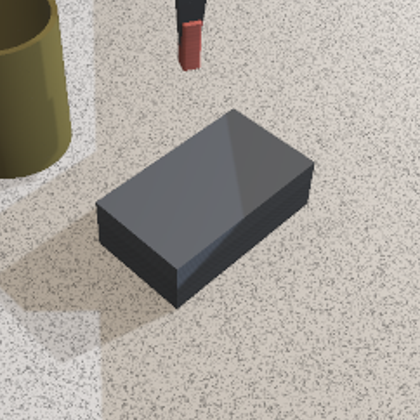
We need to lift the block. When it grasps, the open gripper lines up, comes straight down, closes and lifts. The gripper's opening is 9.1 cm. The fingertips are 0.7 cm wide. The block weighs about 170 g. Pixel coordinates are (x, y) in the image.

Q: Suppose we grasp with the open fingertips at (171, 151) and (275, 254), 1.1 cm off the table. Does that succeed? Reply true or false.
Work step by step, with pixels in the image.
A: Way in: clear.
The fingers overlap it by 2.2 cm from their tips.
Width at the pads: 5.9 cm
Once gripped, the pads press on it about 10° from head-on.
Weight: about 170 g
Center of mass: (206, 202), 1.1 cm horizontally from the middle of where it's gripped
The pads can hold that.
Answer: true
